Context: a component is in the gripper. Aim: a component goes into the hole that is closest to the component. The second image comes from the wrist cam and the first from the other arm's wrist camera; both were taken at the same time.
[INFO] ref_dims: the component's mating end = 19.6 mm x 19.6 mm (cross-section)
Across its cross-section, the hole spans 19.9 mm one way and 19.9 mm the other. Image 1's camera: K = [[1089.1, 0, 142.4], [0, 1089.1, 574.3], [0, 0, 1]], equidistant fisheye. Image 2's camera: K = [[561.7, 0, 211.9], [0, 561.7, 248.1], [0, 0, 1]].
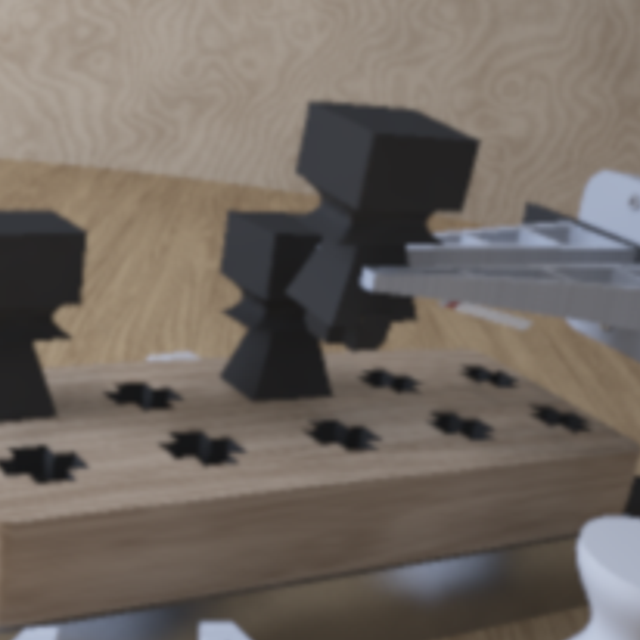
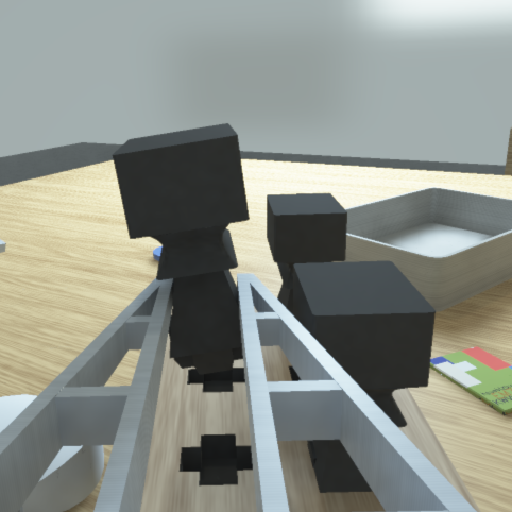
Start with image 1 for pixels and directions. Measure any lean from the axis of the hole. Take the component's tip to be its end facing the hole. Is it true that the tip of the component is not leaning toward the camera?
Yes
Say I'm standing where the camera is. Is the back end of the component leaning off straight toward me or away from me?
Toward
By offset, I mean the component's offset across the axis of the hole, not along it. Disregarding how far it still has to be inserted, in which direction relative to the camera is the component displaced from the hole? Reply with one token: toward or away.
toward
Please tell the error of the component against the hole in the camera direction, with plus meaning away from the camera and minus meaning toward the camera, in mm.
-3 mm
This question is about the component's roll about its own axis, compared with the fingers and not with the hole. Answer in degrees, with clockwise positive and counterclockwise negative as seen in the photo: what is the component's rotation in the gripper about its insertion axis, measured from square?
-2.3°
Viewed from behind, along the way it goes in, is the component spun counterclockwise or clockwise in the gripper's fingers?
counterclockwise
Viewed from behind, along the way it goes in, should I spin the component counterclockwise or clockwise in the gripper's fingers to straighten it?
clockwise
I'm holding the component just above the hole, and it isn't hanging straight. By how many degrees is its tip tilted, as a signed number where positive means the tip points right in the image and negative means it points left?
-3.4°
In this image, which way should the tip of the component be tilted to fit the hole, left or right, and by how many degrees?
Right, 3.4 degrees
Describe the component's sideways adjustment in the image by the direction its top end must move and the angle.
Left, 3.4°
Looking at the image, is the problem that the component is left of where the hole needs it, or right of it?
It's left of it.
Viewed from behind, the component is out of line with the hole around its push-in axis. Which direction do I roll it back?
Clockwise
